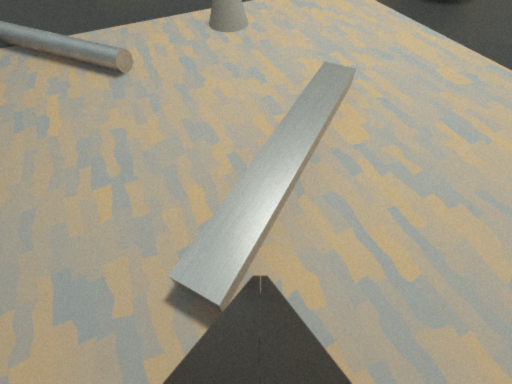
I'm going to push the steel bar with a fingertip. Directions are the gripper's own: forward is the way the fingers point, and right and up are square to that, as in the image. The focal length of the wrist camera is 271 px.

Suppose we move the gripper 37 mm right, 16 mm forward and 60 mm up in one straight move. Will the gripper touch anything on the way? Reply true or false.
false

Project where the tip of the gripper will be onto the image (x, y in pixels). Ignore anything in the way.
(340, 147)

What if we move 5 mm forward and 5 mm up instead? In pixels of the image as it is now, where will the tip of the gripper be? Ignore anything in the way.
(260, 264)

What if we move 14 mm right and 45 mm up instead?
(294, 179)

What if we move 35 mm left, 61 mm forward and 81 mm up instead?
(206, 112)
